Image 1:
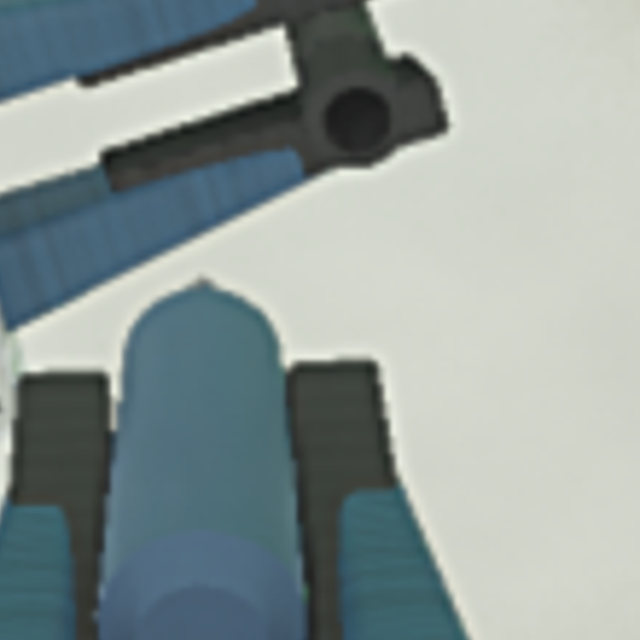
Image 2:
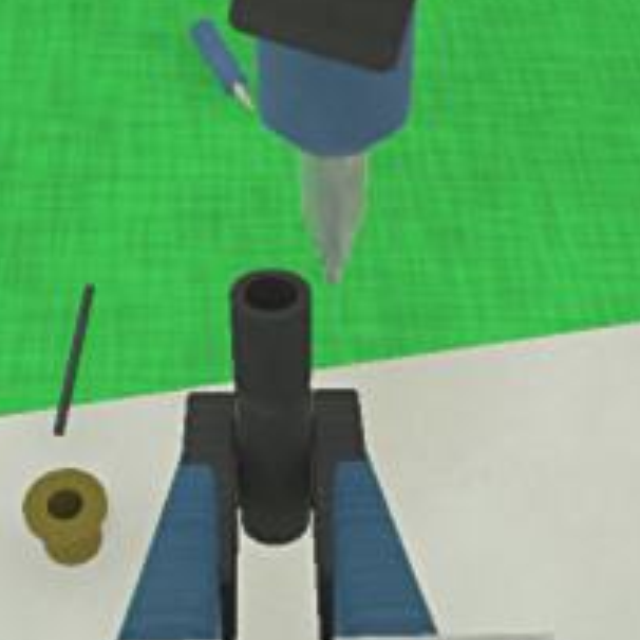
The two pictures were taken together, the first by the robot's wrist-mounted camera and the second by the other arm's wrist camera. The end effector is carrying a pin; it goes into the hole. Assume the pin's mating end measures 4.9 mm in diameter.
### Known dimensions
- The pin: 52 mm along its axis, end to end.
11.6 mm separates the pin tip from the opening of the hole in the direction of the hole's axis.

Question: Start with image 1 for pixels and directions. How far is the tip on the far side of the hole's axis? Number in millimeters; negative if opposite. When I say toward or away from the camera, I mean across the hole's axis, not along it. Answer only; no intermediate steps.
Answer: 6.4

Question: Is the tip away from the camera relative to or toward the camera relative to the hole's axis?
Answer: Away

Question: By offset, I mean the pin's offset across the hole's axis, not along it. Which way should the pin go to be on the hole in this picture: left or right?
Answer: right

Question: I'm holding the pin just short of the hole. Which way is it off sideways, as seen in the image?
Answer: Left.
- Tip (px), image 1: (202, 279)
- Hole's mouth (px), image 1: (357, 120)
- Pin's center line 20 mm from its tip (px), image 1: (202, 388)
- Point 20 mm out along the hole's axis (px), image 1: (382, 205)
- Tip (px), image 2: (332, 284)
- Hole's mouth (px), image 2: (270, 293)
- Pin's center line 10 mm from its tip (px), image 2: (333, 175)
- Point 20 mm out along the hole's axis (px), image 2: (266, 101)
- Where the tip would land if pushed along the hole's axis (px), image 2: (330, 393)
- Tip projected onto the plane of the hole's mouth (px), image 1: (199, 226)
